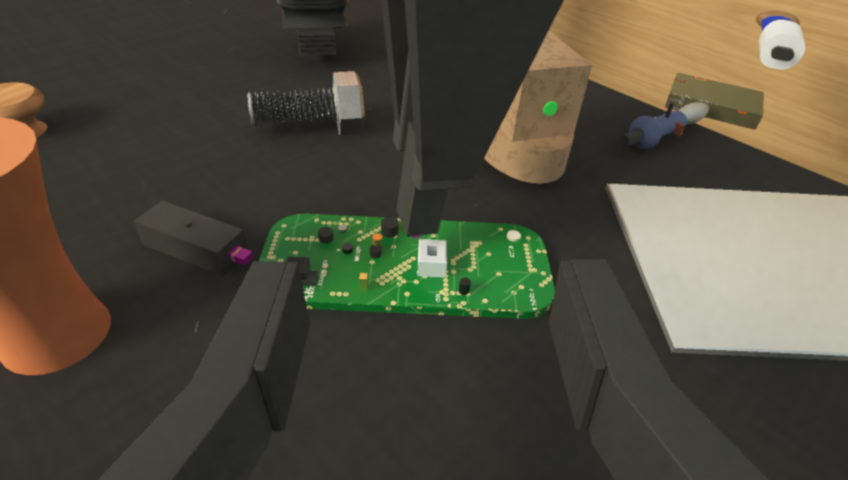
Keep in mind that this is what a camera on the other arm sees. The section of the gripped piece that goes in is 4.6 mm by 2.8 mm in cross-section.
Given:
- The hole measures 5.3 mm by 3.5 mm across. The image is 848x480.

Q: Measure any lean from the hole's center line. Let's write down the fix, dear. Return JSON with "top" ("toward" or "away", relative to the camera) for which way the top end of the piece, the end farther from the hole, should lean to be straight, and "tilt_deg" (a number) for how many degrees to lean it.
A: {"top": "away", "tilt_deg": 4}
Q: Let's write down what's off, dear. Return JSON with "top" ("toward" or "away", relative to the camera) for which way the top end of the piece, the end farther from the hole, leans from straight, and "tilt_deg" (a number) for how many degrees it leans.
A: {"top": "toward", "tilt_deg": 4}
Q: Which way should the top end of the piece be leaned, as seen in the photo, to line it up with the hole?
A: Left
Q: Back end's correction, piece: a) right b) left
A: b
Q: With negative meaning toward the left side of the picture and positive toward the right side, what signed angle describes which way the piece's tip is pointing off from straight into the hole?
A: -5°
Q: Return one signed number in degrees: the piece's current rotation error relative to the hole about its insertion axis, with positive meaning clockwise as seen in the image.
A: -18
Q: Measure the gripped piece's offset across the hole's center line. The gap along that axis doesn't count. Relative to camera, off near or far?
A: Far
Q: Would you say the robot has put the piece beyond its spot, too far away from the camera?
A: Yes
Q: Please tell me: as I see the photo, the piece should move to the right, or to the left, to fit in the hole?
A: To the right
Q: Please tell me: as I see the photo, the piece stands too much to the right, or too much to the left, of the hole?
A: Too much to the left
